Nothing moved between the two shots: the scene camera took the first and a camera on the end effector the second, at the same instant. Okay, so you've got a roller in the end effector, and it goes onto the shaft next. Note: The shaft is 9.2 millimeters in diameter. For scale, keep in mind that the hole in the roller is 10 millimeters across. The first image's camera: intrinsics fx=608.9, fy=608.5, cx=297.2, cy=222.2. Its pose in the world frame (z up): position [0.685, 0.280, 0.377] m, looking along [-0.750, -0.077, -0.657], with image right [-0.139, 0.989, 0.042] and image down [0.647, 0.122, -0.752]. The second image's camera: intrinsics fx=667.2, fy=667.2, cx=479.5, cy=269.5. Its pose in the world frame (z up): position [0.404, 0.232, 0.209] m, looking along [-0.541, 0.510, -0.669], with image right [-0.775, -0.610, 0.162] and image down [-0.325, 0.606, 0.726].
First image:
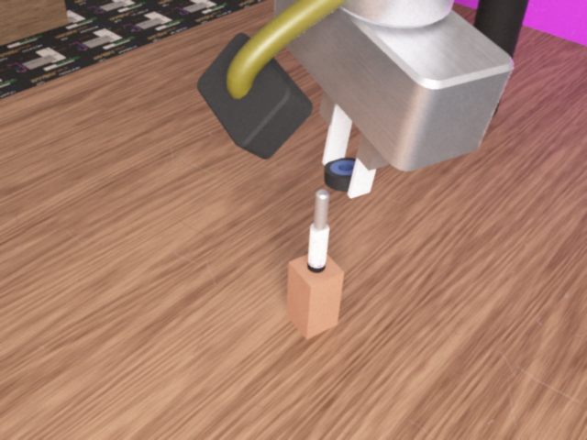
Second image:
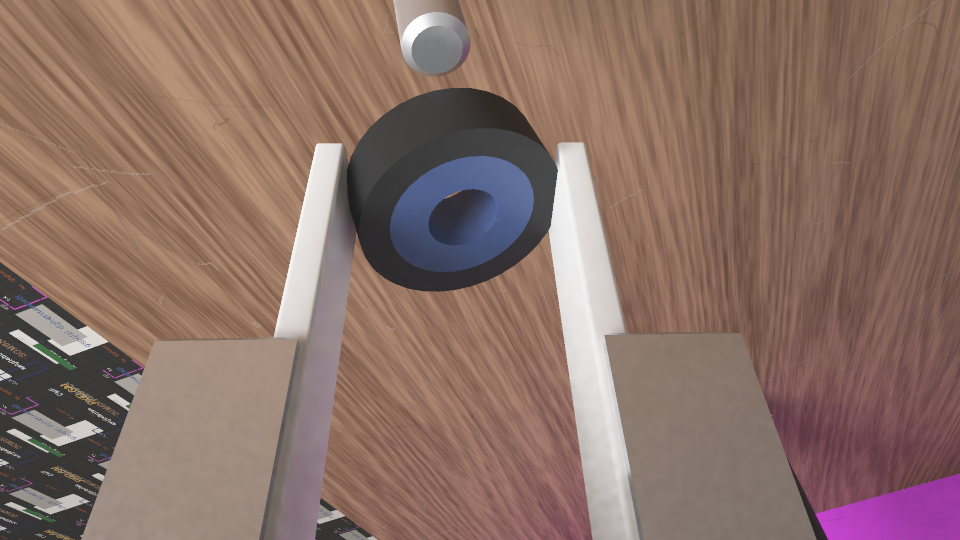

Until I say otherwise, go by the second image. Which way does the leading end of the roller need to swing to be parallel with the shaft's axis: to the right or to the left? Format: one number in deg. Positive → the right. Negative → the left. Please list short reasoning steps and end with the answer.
Leading end at (442, 172)
10 mm back along its center line: (463, 216)
If it were straight, that would be at (451, 218)
The difference has a component of 11.3 px to the right
At about 7.32 px/mm, that's 11.3 / 7.32 = 1.5 mm
Its tail end leans asin(1.5 / 10) = 9° that way, so its leading end points to the left
Final answer: 9

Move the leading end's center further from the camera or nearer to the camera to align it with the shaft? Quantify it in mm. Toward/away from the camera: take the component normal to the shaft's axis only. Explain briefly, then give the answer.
The second image: leading end at (442, 172), shaft at (437, 50)
The first image: leading end at (345, 181), shaft at (322, 192)
Let g be the gap along the axis, d the offset away from the second image's camera, and s the offset to the right in the second image
s ≈ -2.8 mm
In the second image it looks 16.7 mm out along the axis: 0.49 g + 0.87 d + 0.03 s = 16.7
In the first image it looks 8.8 mm out along the axis: 0.79 g + 0.42 d + 0.45 s = 8.8
Solving: g = 3.5 mm, d = 17.3 mm
Final answer: Nearer, 17.3 mm
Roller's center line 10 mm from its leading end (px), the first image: (345, 168)
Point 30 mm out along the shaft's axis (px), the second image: (472, 200)
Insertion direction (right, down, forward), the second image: [-0.16, -0.73, 0.67]
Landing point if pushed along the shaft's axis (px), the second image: (439, 157)
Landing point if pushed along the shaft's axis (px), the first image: (345, 185)

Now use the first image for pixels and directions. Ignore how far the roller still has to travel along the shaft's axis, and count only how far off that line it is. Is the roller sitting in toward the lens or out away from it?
out

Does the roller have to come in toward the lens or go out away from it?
in
